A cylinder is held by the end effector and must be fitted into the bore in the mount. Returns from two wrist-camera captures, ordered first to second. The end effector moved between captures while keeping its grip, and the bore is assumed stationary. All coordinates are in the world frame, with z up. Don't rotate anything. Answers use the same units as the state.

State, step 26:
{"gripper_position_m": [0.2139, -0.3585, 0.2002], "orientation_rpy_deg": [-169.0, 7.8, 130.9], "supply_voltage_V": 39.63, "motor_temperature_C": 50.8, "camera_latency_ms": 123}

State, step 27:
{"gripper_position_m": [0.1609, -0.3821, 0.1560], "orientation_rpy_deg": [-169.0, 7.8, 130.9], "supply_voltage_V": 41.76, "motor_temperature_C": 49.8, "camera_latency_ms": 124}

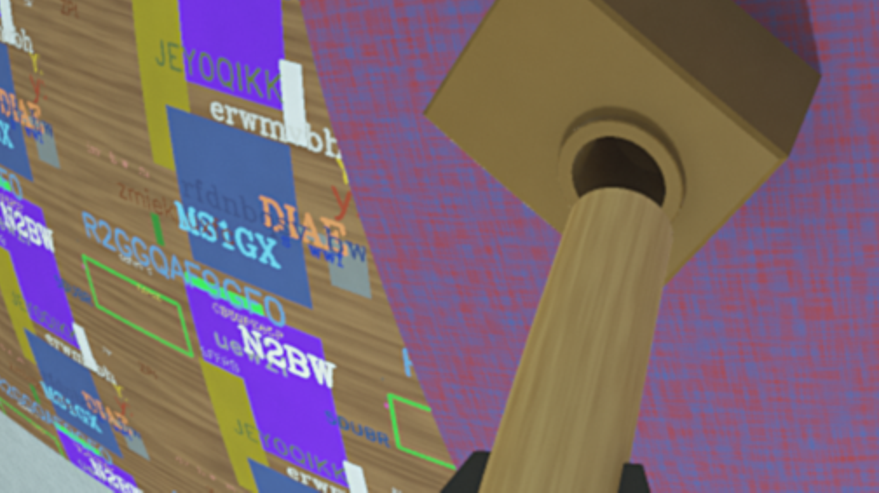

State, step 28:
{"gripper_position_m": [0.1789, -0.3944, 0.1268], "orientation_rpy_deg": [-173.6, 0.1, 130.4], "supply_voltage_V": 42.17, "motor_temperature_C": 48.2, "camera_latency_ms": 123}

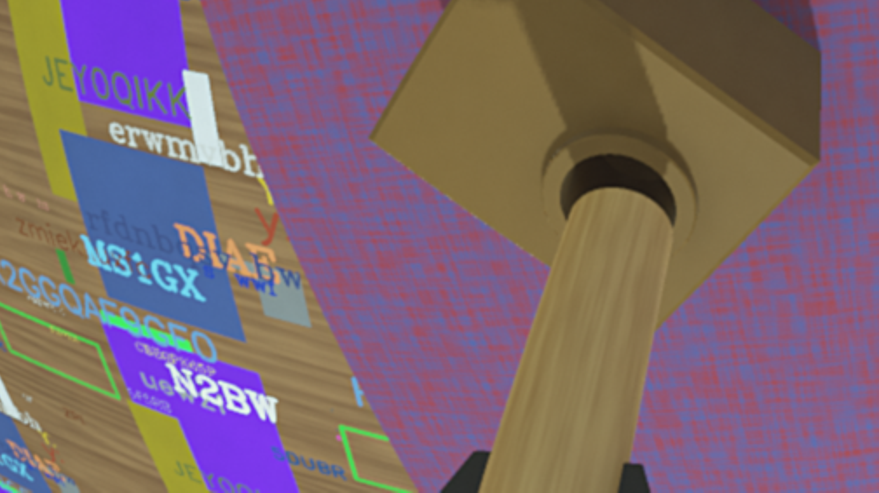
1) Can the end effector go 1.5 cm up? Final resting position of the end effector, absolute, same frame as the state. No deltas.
[0.1789, -0.3944, 0.1418]

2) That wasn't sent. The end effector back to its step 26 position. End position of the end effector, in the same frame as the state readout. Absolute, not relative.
[0.2139, -0.3585, 0.2002]
